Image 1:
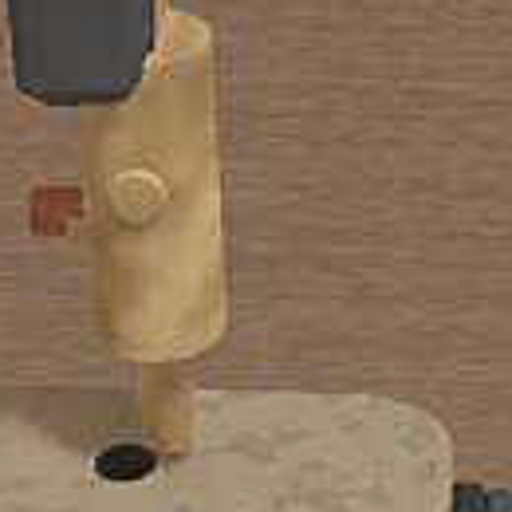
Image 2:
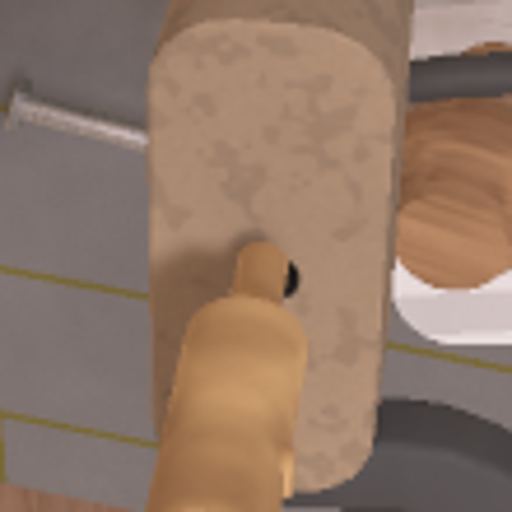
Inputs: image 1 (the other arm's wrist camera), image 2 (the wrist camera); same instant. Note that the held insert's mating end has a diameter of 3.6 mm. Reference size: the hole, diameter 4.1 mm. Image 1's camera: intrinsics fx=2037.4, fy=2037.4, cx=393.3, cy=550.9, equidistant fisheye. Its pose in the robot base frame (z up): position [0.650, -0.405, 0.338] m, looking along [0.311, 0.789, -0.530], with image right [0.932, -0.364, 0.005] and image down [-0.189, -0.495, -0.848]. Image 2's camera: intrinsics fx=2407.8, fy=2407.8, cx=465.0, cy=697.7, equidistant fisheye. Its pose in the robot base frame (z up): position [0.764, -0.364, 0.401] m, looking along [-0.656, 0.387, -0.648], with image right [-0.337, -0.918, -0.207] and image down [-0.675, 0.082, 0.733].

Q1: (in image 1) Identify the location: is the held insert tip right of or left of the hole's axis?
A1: right
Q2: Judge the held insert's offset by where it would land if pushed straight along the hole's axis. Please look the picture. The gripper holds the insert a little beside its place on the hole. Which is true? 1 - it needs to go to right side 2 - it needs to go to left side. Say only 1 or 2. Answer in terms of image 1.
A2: 2
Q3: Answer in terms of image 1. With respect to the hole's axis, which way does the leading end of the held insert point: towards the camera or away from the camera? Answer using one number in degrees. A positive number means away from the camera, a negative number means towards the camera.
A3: 0
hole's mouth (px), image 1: (125, 463)
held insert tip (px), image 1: (171, 437)
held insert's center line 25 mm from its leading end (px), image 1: (144, 104)
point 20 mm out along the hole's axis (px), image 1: (99, 207)
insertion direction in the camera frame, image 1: [0.00, 0.77, 0.64]
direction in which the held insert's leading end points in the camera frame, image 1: [0.00, 0.77, 0.64]
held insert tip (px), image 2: (263, 260)
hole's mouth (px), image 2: (270, 277)
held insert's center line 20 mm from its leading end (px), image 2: (224, 453)
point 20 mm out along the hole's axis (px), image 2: (232, 467)
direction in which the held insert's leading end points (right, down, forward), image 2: [0.07, -0.75, 0.65]
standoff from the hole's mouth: 2.1 mm
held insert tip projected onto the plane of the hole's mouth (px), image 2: (267, 242)
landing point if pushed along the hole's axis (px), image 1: (173, 461)
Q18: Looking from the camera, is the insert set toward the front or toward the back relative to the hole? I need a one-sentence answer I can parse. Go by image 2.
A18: It is set toward the front.
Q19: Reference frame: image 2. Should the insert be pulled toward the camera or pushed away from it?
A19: pushed
